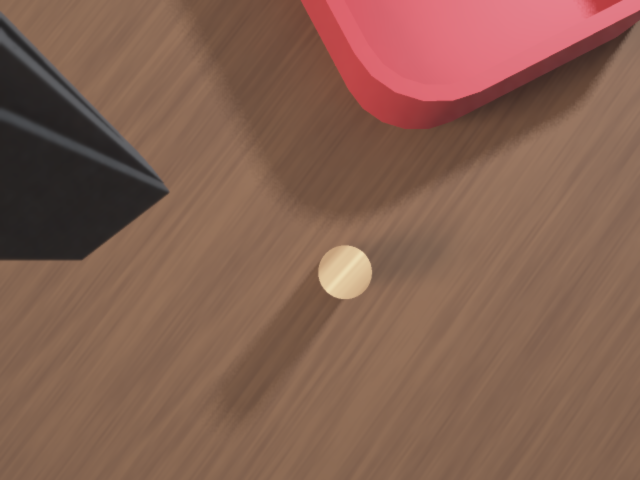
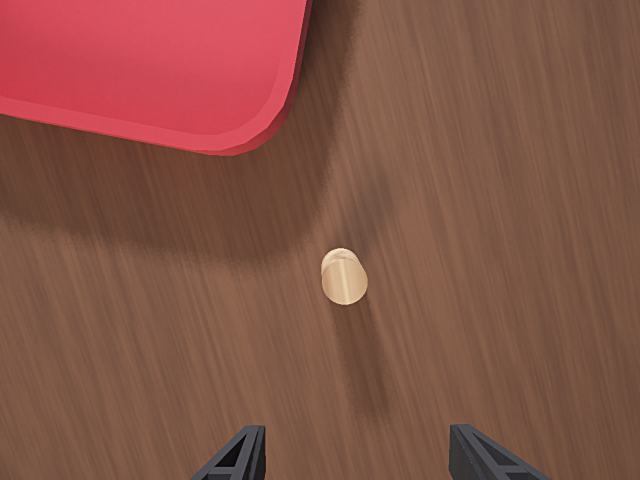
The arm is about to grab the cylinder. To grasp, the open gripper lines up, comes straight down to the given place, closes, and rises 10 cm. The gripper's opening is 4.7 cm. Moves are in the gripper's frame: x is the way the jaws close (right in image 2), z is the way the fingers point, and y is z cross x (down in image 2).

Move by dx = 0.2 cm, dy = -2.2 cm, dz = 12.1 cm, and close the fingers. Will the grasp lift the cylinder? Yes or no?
Yes
